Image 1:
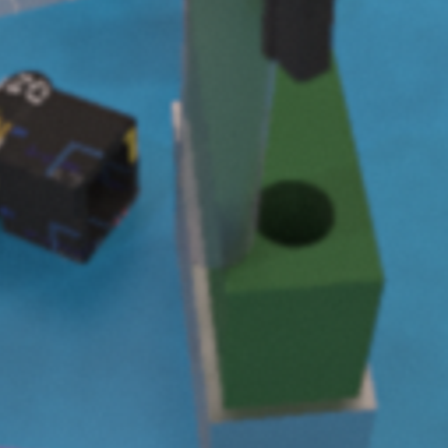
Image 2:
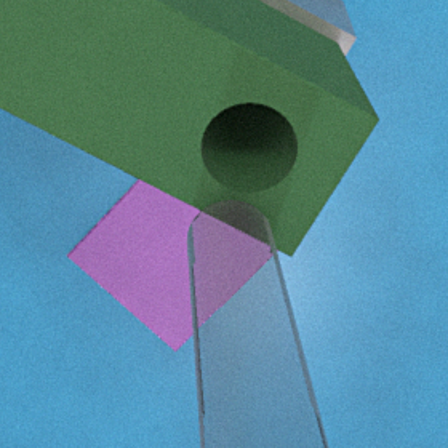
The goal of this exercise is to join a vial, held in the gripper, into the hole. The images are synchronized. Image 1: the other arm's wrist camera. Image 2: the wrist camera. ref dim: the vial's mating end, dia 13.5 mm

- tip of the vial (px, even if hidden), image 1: [213, 238]
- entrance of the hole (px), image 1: [293, 213]
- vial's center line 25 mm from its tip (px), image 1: [221, 150]
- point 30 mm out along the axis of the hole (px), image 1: [304, 97]
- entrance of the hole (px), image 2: [249, 148]
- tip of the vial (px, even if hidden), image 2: [229, 236]
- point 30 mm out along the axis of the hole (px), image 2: [262, 255]
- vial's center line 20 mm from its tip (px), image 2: [242, 315]
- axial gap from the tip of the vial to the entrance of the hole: 0.5 mm
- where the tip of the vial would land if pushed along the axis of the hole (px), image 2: [228, 234]
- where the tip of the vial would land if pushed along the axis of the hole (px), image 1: [213, 240]

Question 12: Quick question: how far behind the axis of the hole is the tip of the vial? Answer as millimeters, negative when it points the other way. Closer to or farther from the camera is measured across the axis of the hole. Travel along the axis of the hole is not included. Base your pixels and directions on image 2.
14.4

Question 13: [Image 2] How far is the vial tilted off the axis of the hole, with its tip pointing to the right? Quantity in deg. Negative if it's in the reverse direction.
-4

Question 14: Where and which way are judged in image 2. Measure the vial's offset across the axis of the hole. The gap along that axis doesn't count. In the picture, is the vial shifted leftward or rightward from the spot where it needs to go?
It's shifted leftward.

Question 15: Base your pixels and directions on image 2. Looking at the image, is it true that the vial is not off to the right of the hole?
Yes

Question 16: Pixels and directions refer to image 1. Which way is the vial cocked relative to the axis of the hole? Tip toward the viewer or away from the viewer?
away

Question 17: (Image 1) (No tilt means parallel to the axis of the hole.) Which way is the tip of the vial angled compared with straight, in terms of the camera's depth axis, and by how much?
Away from the camera, 3°
